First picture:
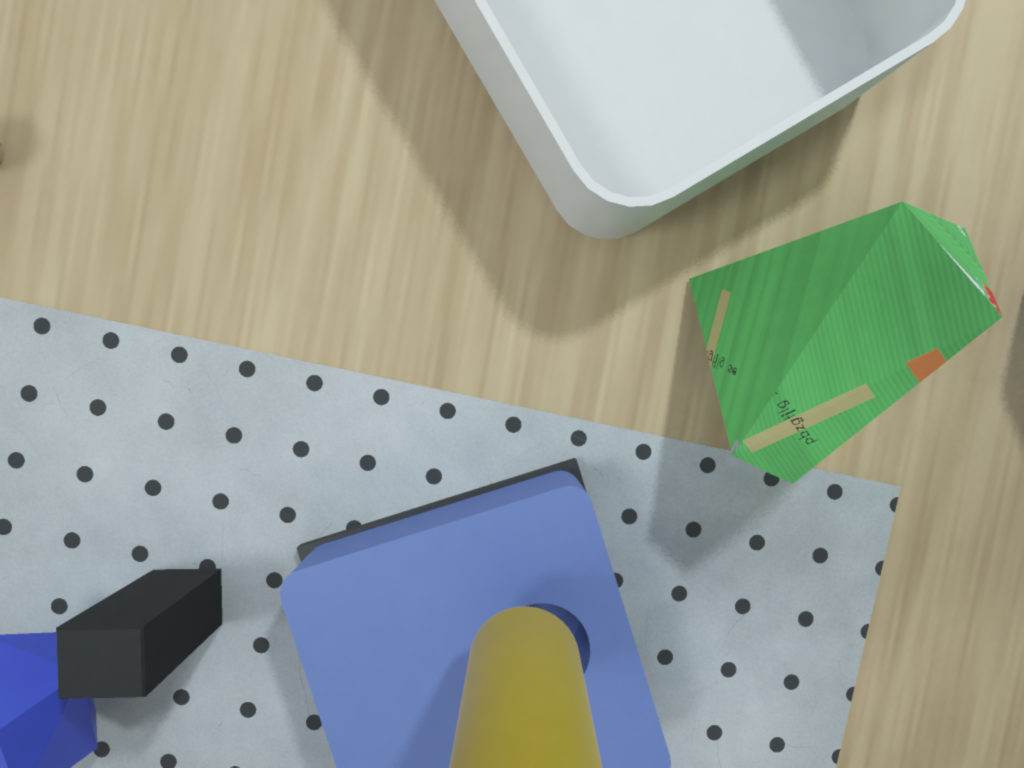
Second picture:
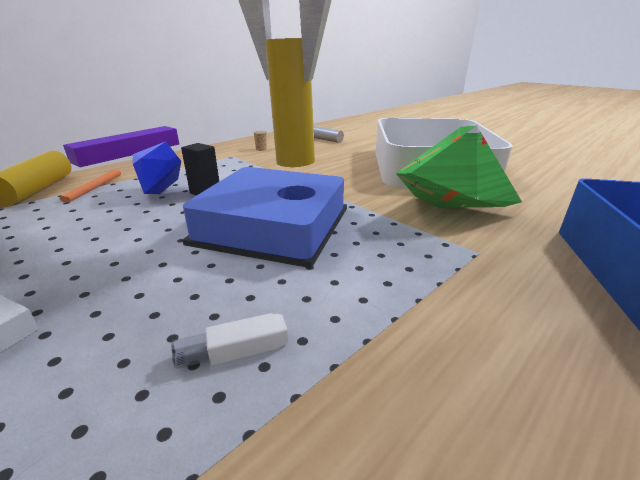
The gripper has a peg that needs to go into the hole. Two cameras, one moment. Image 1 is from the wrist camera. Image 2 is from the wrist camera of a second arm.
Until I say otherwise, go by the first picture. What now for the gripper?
Tilt the peg's back end 2.5 degrees to the right, pivoting on its tip. Shift the peg 5.1 mm to the right and 8.6 mm away from the viewer. Then push it straight in.
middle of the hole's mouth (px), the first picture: (541, 651)
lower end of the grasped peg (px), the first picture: (524, 661)
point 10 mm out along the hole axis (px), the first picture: (544, 668)
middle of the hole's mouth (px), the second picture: (296, 192)
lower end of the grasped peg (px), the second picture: (295, 161)
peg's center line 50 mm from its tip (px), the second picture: (290, 90)
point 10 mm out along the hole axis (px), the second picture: (296, 180)
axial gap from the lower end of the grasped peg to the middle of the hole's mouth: 21.0 mm
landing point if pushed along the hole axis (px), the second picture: (296, 187)
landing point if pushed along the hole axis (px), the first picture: (521, 625)
